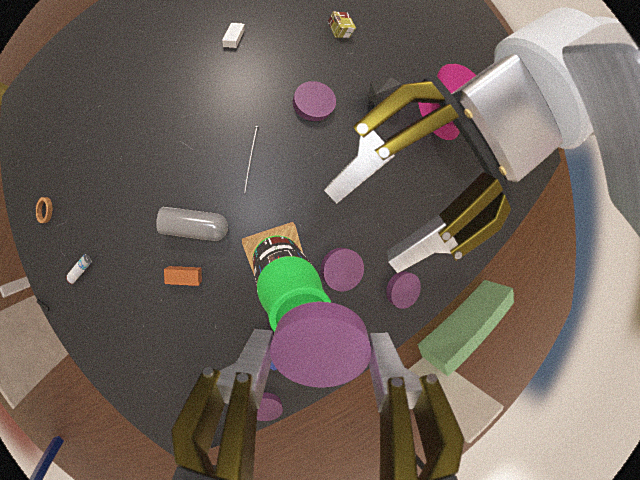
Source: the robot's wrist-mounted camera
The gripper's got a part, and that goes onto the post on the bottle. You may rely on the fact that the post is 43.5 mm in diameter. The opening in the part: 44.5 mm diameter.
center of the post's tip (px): (302, 316)
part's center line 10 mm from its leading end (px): (320, 352)
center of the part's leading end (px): (320, 340)
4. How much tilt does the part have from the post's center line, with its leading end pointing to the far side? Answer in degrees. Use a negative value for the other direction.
7.4
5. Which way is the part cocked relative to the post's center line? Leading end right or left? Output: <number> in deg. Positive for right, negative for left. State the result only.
18.5
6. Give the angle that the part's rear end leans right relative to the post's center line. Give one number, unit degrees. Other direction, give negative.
-18.5
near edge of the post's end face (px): (290, 292)
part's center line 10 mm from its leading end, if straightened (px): (327, 352)
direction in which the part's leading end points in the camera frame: [0.02, -0.30, 0.95]
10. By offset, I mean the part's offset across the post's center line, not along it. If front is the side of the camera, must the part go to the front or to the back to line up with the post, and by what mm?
To the back, 6.8 mm.
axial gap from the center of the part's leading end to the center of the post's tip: 34.0 mm
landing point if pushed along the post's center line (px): (304, 306)
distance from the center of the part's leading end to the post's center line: 7.8 mm
